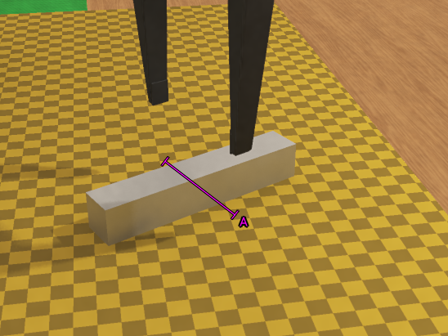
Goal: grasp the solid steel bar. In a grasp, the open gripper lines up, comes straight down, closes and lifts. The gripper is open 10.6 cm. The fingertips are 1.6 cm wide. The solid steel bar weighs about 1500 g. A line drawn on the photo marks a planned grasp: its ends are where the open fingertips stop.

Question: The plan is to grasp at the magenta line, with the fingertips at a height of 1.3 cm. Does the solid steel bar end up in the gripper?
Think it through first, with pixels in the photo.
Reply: Open fingertips: (165, 161) and (234, 214)
Way in: clear.
The fingers overlap it by 1.9 cm from their tips.
Width at the pads: 3.1 cm
Once gripped, the pads press on it head-on.
Weight: about 1500 g
Center of mass: (197, 183), 0.1 cm horizontally from the middle of where it's gripped
The pads can hold that.
Answer: Yes
